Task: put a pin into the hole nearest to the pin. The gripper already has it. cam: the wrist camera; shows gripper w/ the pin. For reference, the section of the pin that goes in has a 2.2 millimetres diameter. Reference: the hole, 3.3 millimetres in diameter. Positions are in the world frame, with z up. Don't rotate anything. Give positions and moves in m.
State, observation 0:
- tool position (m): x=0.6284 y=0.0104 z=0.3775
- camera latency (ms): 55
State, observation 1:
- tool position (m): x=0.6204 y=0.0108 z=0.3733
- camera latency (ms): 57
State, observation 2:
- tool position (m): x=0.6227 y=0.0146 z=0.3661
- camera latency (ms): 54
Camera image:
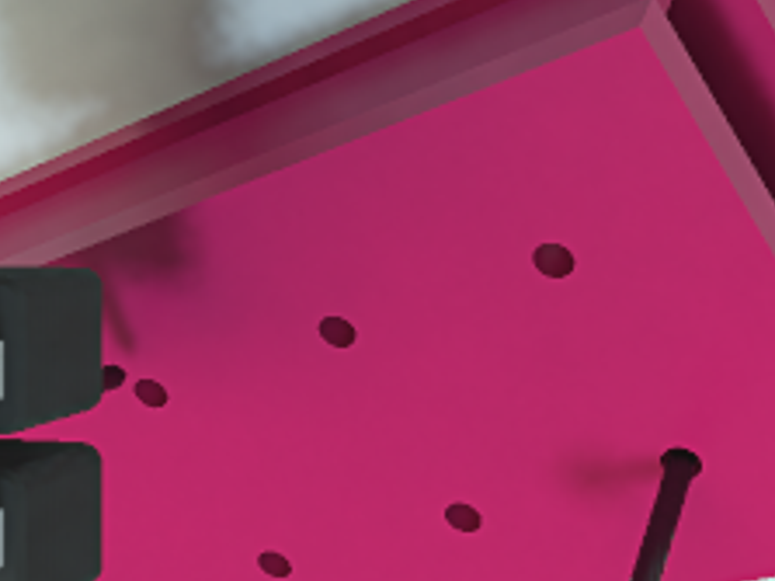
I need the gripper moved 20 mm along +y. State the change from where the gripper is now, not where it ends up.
x=0.0000 y=0.0200 z=0.0000
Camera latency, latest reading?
54 ms
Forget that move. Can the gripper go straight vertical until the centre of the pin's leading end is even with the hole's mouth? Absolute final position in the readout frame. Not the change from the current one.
x=0.6227 y=0.0146 z=0.3634
